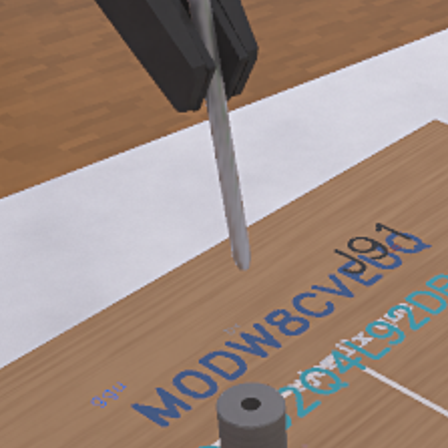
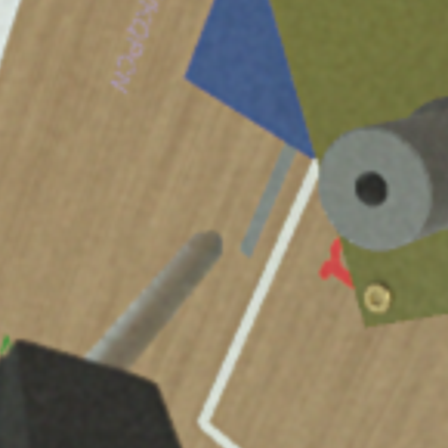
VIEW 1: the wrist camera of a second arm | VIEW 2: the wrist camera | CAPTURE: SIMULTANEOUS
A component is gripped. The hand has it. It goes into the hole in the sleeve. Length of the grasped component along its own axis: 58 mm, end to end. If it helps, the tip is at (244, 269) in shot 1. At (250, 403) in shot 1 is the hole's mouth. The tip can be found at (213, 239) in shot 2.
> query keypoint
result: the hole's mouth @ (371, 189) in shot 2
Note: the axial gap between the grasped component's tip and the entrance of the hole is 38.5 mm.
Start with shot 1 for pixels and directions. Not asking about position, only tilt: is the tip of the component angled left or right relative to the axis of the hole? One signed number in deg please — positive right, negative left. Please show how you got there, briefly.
Tip at (244, 269)
50 mm back along its center line: (200, 7)
If it were straight, that would be at (226, 24)
The difference has a component of 25.8 px left
At about 5.48 px/mm, that's 25.8 / 5.48 = 4.7 mm
Its tail end leans asin(4.7 / 50) = 5° that way, so its tip points right
=> 5

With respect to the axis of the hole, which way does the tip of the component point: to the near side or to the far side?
near side

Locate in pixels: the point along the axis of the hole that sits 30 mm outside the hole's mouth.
(243, 302)

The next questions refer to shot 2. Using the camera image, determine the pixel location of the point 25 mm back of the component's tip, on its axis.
(118, 349)

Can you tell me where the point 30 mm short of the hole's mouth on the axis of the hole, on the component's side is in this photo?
(256, 223)

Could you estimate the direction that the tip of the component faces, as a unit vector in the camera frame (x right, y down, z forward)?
[0.47, -0.32, 0.82]

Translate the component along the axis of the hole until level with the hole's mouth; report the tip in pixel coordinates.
(367, 192)

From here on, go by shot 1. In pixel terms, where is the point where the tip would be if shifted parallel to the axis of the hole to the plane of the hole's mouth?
(253, 403)

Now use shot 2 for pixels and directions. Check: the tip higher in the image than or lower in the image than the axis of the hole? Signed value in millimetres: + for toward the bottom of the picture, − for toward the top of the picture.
0.3

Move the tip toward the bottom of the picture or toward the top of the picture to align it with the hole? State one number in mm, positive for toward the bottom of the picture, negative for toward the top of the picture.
-0.3
